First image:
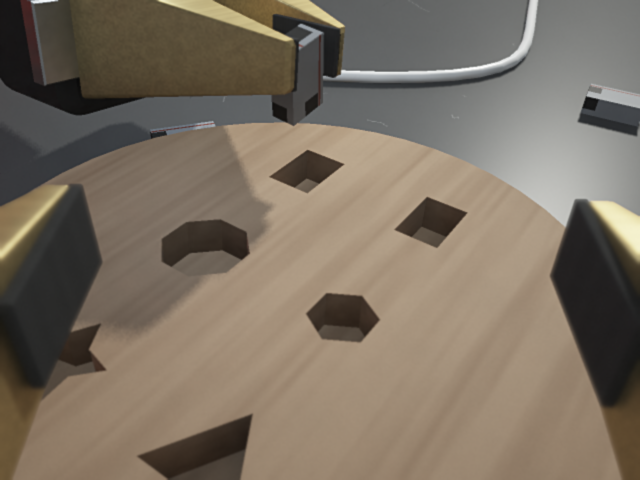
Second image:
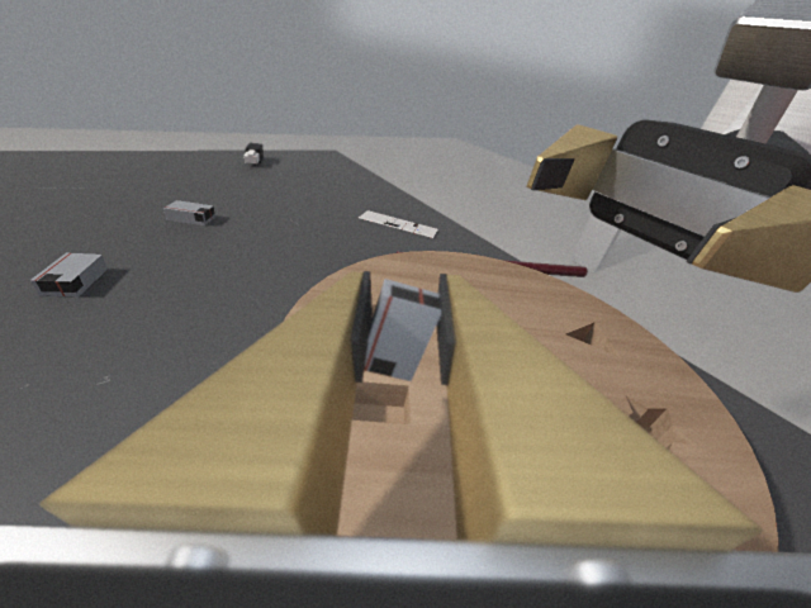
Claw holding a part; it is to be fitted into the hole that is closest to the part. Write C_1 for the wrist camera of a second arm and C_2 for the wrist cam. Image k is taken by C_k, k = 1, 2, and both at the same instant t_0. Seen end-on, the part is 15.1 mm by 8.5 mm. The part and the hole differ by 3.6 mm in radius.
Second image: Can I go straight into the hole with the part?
Not yet. Tilt the part's top 8.6° left and 4.7° toward the camera, pivoting on its tip. Twist it 2.1° counterclockwise, as seen from its top. Move the part 3.9 mm away from the camera. Then slide it straight in.
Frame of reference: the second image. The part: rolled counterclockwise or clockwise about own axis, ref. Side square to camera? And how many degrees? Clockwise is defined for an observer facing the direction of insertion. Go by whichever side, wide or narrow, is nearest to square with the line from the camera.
counterclockwise, 11.6°
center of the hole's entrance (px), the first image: (307, 170)
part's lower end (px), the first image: (298, 109)
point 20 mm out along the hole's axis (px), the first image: (309, 116)
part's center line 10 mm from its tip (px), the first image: (297, 83)
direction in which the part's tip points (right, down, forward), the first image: [-0.01, 0.66, 0.75]
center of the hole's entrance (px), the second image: (376, 401)
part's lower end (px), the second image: (385, 365)
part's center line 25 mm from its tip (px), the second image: (412, 294)
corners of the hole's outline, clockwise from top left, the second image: (345, 380), (408, 385), (410, 424), (339, 419)
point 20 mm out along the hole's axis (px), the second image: (383, 359)
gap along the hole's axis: 21.4 mm
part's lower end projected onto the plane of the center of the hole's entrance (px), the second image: (377, 411)
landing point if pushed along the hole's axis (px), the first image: (296, 167)
